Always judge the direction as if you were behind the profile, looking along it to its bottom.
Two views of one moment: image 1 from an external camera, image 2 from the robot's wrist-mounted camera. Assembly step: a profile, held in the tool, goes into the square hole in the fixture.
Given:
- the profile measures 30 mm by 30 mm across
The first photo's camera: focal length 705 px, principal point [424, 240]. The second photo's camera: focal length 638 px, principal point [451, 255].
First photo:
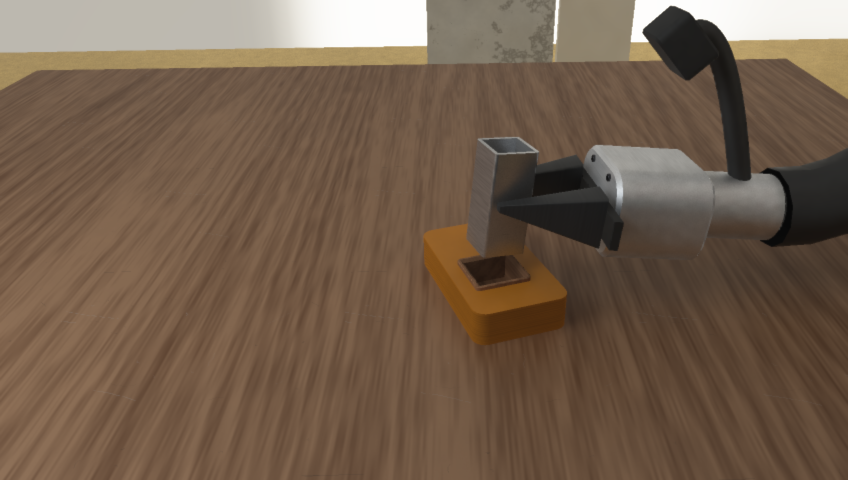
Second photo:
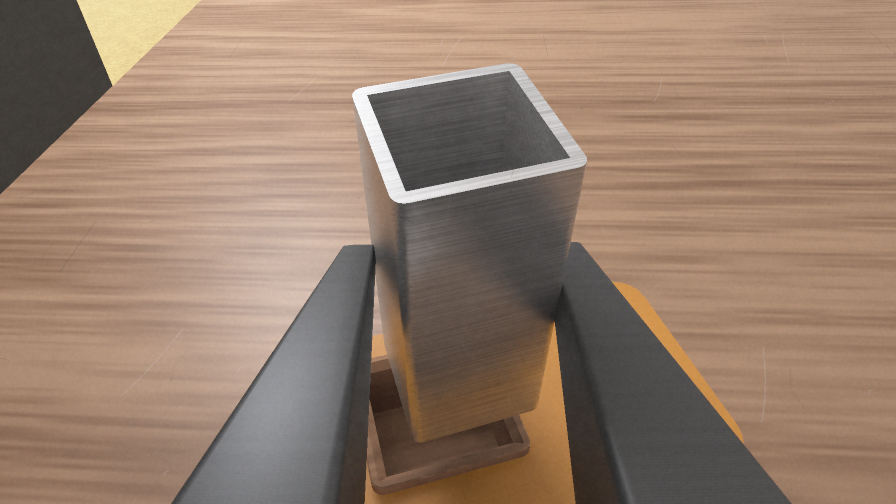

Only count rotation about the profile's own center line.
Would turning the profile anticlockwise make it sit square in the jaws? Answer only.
no
